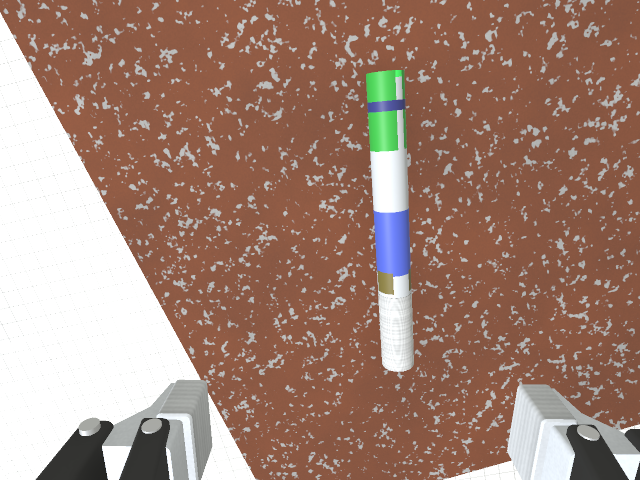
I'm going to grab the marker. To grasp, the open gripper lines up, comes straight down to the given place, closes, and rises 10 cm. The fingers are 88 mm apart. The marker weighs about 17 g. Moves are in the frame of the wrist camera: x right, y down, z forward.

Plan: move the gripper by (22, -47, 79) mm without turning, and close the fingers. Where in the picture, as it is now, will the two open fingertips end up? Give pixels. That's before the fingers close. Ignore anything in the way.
(297, 249) and (482, 250)

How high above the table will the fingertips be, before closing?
6 mm

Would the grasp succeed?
Yes.

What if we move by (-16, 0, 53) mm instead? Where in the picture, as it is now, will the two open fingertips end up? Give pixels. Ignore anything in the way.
(206, 362) and (416, 365)

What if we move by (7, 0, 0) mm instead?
(234, 414) and (536, 419)

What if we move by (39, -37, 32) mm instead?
(338, 278) and (579, 280)
